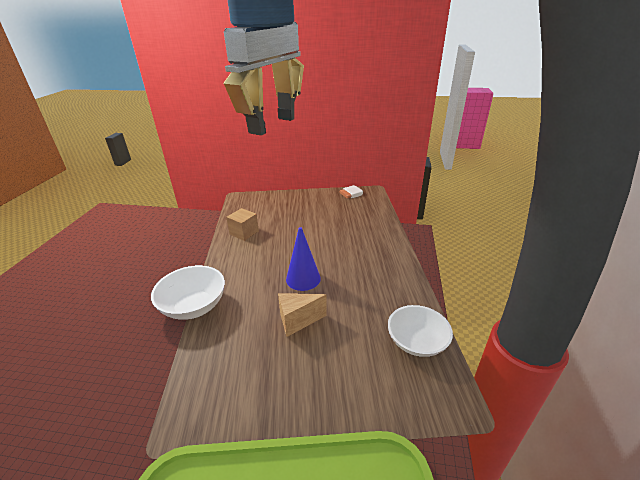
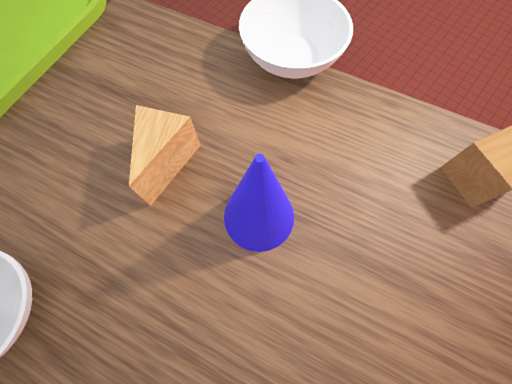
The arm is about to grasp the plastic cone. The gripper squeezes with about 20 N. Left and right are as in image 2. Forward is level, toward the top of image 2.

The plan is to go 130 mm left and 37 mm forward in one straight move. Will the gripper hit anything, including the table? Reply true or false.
false
